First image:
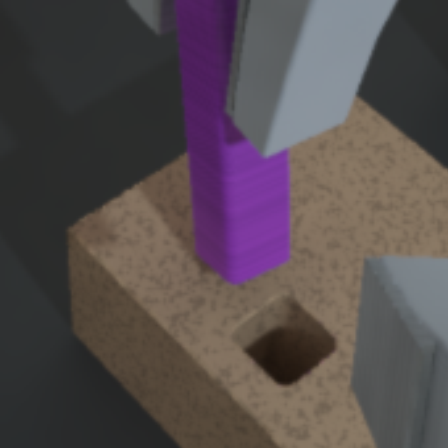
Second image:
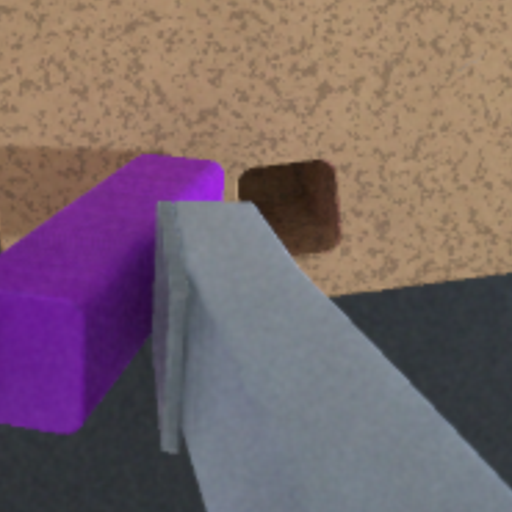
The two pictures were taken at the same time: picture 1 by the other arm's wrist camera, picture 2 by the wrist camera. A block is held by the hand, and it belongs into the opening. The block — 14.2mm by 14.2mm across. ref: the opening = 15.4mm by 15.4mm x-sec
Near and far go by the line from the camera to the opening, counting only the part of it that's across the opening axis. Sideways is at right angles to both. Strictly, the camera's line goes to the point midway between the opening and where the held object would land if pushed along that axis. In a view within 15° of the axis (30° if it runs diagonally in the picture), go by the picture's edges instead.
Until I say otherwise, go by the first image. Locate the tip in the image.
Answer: (242, 254)

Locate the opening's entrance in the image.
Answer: (285, 338)

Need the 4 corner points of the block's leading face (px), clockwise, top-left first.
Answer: (191, 250), (251, 223), (294, 259), (232, 288)

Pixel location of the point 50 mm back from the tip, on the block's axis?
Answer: (231, 15)

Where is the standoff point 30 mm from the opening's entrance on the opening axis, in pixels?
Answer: (311, 244)

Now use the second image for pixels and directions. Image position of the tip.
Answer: (176, 202)

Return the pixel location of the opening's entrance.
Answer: (289, 211)

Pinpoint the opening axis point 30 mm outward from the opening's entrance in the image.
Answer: (326, 282)

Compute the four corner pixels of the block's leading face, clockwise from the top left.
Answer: (133, 151), (225, 161), (219, 252), (129, 241)

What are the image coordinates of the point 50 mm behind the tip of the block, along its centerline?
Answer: (62, 313)

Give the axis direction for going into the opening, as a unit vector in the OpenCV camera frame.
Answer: [-0.02, -0.36, 0.93]

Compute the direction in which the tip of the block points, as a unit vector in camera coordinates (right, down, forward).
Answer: [0.29, -0.30, 0.91]

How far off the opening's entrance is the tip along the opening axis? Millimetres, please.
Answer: 3.3 mm

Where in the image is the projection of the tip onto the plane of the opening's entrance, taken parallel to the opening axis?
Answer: (175, 195)

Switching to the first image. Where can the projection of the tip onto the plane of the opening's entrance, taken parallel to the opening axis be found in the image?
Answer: (240, 264)

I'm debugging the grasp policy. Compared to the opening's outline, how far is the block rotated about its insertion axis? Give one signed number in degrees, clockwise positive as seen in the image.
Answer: 9°

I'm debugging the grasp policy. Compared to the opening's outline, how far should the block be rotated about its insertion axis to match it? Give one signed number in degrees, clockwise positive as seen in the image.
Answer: -9°

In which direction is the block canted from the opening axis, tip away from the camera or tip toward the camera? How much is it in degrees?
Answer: Toward, 14 degrees

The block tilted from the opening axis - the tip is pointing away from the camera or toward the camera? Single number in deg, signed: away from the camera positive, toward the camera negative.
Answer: -14

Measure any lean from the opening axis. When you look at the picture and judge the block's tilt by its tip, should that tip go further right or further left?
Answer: The tip should go further left.

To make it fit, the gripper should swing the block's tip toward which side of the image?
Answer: Left

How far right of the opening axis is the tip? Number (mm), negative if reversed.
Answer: -11.4

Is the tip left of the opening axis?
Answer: Yes

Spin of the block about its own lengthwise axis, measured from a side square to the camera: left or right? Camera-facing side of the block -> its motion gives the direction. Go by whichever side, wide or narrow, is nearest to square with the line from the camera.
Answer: Right

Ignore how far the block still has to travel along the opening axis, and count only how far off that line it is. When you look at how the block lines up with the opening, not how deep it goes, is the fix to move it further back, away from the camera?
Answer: No
